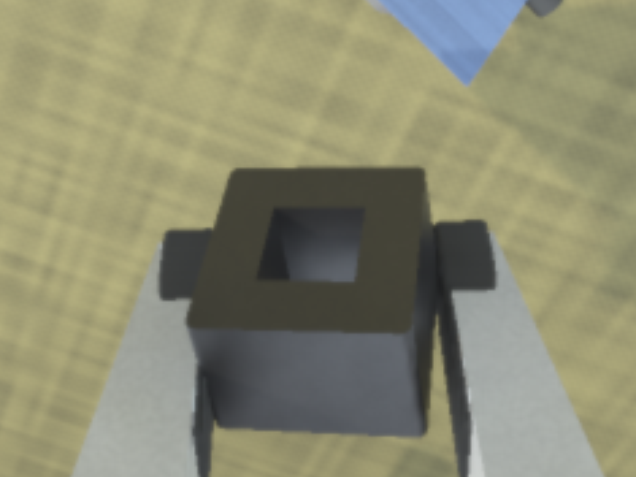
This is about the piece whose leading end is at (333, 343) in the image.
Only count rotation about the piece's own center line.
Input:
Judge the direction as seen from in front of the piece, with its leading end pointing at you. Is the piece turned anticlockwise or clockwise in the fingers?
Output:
Anticlockwise
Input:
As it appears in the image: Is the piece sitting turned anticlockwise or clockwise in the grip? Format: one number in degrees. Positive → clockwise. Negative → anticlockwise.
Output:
+10
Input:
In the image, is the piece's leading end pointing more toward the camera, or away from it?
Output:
Away
